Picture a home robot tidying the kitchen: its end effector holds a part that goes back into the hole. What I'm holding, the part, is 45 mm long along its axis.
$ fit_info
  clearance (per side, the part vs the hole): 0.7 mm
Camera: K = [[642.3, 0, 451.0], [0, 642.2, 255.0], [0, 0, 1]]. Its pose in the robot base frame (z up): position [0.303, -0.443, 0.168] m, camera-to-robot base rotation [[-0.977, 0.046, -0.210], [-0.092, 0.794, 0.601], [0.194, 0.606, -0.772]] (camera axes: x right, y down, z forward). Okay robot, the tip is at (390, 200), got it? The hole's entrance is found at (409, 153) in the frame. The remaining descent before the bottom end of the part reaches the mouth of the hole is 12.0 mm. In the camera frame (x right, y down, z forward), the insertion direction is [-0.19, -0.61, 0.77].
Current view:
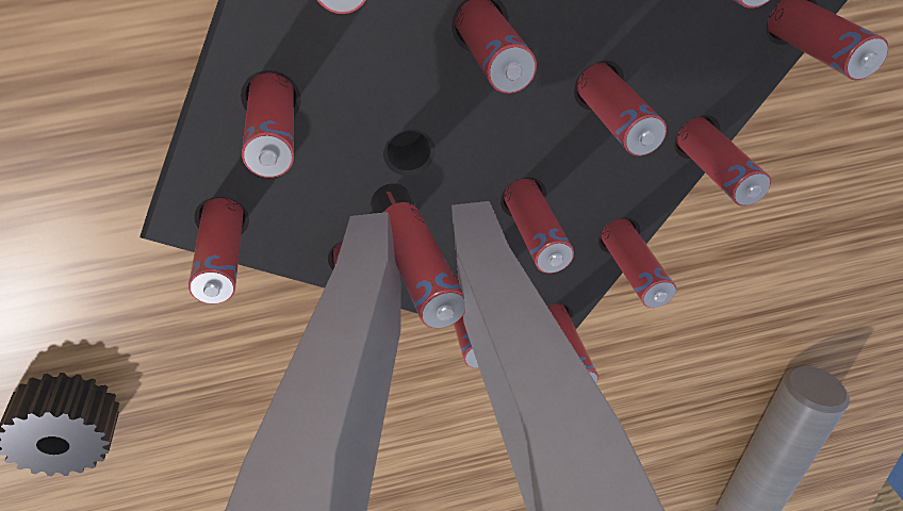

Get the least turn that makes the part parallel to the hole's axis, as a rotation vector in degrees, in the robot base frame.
[-1, 8, 0]
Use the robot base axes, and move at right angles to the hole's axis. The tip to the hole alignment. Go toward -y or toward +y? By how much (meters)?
-y, 0.0072 m
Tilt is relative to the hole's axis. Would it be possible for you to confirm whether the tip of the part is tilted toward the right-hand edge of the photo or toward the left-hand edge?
It is tilted toward the left-hand edge.
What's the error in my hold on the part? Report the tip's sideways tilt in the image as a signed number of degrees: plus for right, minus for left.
-8°
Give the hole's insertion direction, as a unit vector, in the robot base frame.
[0.00, 0.00, -1.00]
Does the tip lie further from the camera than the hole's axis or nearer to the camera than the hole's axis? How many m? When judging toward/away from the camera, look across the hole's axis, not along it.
further, 0.0053 m
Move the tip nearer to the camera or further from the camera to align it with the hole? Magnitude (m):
nearer, 0.0053 m
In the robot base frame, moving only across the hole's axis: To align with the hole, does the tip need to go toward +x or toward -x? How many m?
-x, 0.0064 m
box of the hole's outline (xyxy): [387, 132, 431, 172]
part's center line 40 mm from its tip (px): (438, 298)
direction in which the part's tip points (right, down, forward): [-0.33, -0.58, 0.74]
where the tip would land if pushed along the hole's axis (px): (384, 176)
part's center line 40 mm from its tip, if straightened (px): (413, 303)
